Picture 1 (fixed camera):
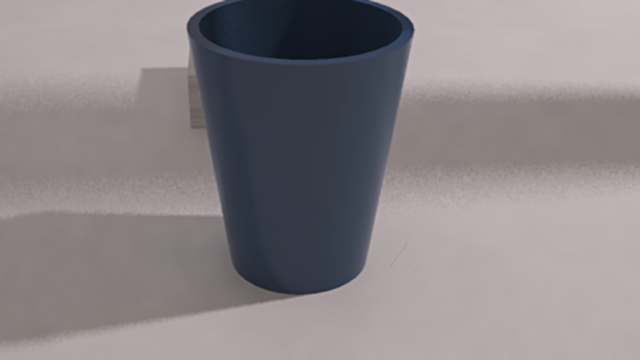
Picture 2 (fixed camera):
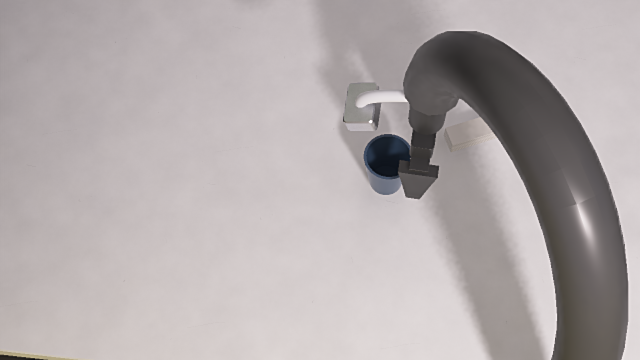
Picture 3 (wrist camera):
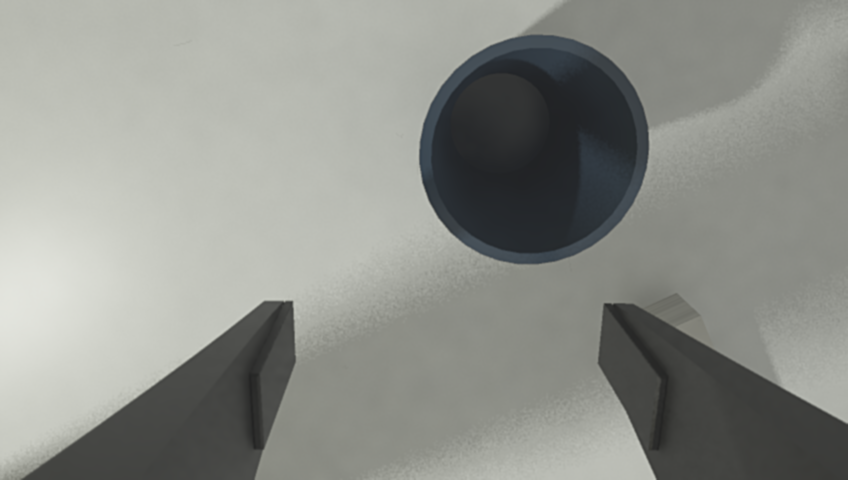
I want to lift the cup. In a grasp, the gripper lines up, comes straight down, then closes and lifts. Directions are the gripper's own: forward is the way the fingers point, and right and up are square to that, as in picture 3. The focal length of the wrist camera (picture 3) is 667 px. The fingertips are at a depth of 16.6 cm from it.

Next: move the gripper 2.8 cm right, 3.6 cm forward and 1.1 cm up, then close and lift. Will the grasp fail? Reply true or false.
true

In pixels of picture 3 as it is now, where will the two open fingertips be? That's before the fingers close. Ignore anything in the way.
(407, 246) and (662, 249)

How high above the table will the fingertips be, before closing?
8.4 cm

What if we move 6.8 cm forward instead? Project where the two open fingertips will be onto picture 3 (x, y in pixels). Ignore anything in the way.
(327, 249) and (546, 251)

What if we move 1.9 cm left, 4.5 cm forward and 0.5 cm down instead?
(258, 287) and (499, 289)

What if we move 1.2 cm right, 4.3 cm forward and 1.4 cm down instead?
(358, 315) and (598, 317)

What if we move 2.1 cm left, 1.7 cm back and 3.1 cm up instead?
(176, 228) and (536, 232)
